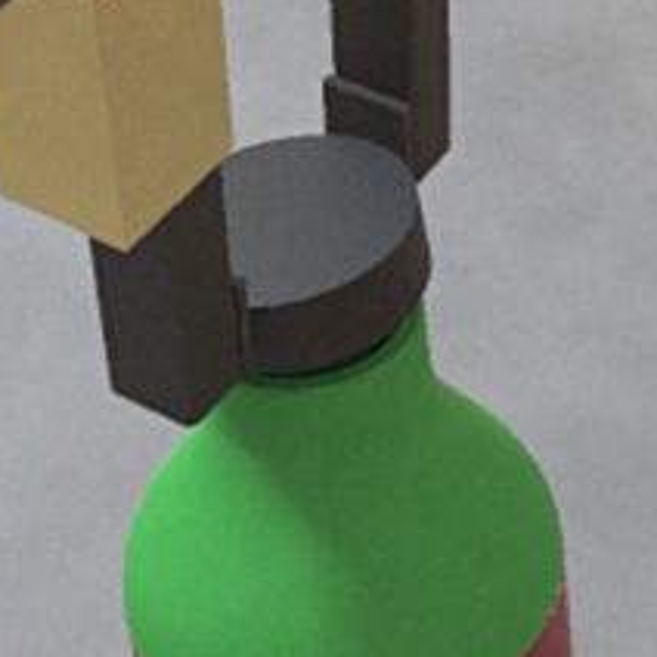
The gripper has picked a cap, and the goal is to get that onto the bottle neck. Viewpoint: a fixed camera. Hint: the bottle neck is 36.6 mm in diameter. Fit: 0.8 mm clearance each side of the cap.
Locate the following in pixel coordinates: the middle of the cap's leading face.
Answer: [298, 282]
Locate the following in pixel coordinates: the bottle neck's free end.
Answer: [308, 317]
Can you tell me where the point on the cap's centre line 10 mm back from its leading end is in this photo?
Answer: [285, 231]
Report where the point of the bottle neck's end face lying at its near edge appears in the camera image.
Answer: [318, 387]
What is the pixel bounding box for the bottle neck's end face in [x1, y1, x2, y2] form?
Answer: [197, 251, 420, 389]
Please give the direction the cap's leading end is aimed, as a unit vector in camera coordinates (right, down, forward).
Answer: [0.15, 0.85, 0.51]
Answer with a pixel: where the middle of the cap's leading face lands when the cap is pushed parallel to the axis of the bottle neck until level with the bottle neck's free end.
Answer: [303, 317]
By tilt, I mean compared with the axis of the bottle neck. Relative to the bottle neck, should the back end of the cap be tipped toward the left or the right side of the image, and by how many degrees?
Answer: Toward the right side, 5 degrees
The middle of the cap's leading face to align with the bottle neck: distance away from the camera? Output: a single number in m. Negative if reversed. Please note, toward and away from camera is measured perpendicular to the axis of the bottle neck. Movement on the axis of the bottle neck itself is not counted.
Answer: -0.0001
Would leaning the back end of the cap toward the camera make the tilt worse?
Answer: Yes
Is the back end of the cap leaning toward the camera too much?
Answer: Yes
